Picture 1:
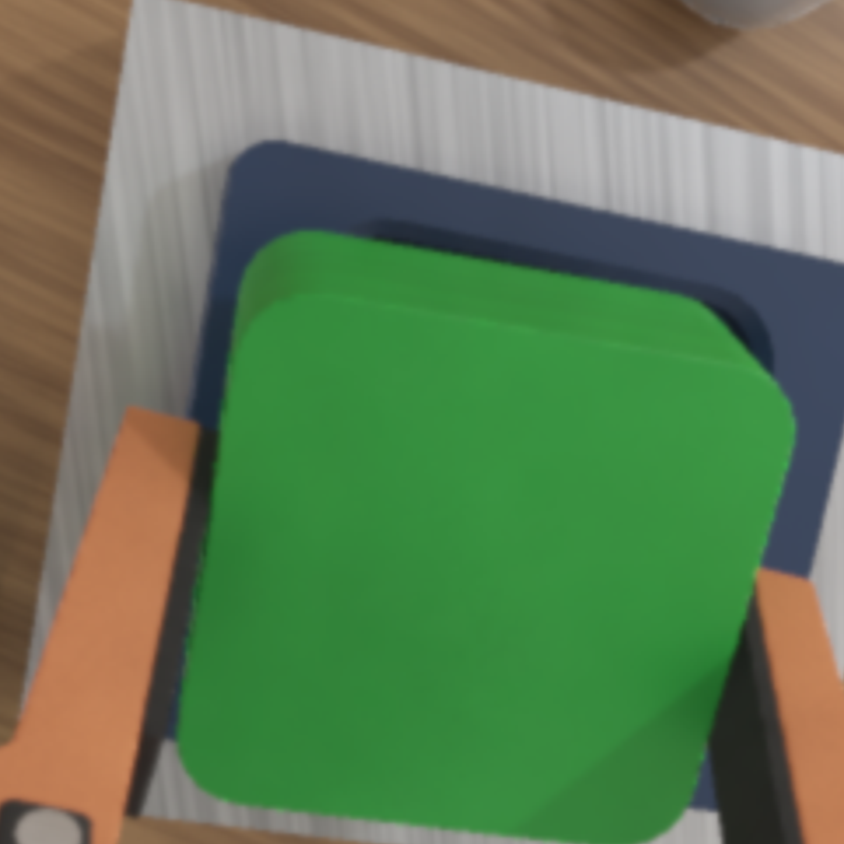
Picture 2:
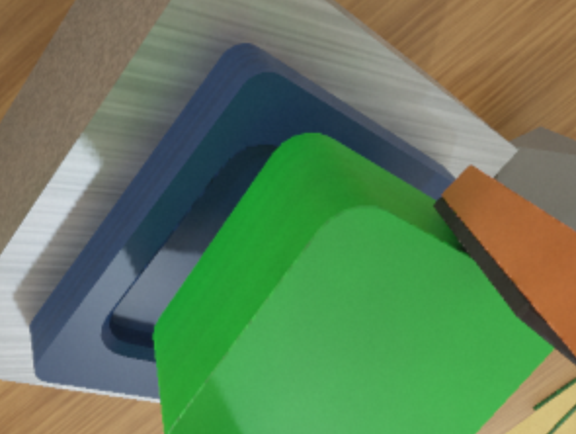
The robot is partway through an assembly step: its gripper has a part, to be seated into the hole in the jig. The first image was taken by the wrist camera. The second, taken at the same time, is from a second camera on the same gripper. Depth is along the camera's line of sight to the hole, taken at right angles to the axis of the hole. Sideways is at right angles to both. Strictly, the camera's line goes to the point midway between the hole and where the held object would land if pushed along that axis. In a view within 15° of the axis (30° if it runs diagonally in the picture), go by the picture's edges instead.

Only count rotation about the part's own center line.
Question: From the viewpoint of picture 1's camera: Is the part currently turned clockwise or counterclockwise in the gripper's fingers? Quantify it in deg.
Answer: 6 degrees counterclockwise
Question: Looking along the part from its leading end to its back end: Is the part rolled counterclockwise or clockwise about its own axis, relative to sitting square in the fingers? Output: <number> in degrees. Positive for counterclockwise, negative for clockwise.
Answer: -6
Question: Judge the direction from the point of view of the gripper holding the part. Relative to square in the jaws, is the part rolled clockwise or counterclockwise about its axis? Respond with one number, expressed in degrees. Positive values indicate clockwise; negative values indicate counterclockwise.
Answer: -6
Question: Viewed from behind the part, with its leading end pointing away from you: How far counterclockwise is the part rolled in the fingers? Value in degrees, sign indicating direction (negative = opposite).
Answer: 6
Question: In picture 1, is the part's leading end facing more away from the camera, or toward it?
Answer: away
